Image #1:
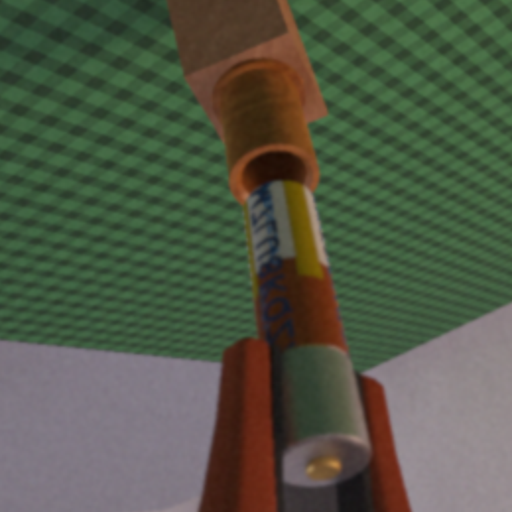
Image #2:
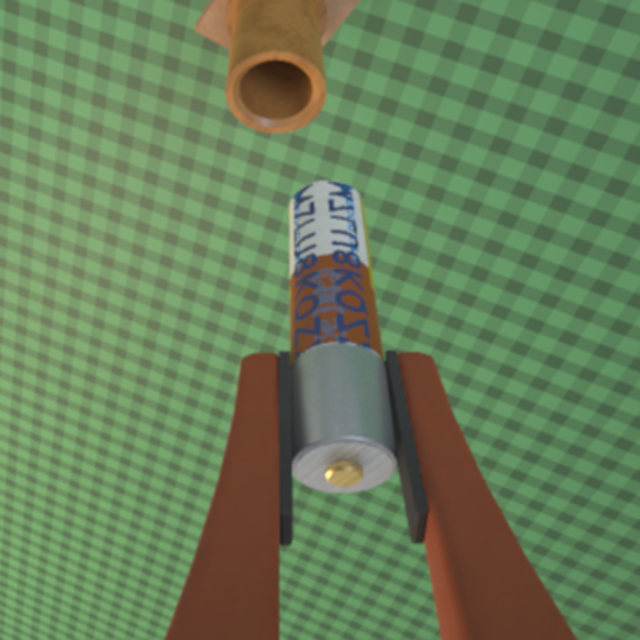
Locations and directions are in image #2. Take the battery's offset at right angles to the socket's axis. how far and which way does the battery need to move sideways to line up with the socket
9.3 mm left

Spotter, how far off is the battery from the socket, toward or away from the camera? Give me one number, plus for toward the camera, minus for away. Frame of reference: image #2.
-10.7 mm

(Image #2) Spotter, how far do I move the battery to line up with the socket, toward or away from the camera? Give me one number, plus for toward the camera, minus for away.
+10.7 mm

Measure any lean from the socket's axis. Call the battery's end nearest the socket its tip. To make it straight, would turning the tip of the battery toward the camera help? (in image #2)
Yes
